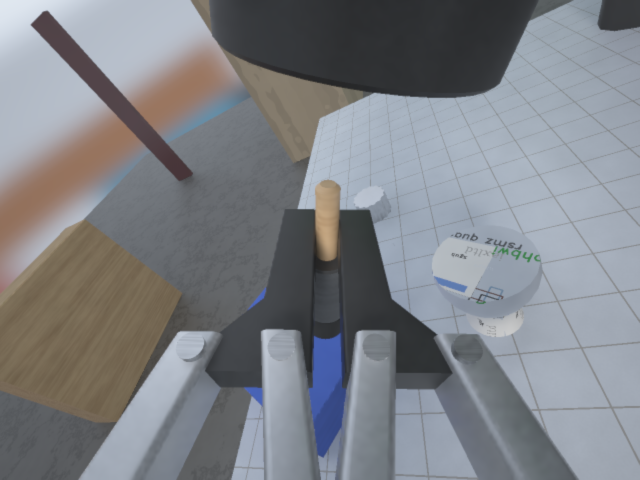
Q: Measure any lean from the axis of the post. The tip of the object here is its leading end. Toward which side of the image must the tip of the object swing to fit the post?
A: Right

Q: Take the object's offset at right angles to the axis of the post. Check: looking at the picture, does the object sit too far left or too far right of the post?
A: Too far right

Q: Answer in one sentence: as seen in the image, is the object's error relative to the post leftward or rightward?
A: Its error is rightward.
